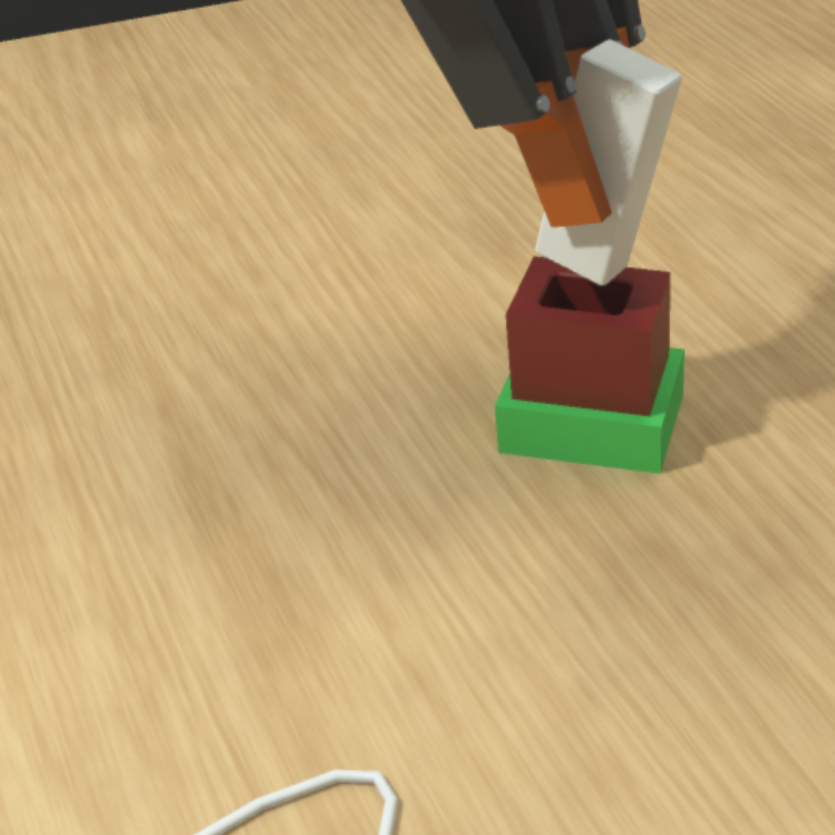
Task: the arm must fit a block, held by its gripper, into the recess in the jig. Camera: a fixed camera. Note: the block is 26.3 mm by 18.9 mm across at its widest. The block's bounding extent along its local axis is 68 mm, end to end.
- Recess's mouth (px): [586, 293]
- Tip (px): [581, 258]
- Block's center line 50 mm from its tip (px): [618, 120]
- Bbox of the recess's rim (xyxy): [538, 272, 633, 314]
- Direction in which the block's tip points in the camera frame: [-0.28, 0.72, 0.63]
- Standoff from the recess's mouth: 13.7 mm
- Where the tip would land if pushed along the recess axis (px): [582, 294]
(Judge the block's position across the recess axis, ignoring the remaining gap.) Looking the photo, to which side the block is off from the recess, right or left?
Left
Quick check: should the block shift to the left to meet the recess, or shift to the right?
It should shift to the right.
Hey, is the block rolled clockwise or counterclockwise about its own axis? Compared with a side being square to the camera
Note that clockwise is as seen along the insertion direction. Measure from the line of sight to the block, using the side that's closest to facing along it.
Clockwise
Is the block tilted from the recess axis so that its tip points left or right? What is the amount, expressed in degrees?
Left, 14°
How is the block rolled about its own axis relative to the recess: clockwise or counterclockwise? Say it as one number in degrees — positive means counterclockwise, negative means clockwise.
-15
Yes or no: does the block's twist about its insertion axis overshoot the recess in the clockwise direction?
Yes
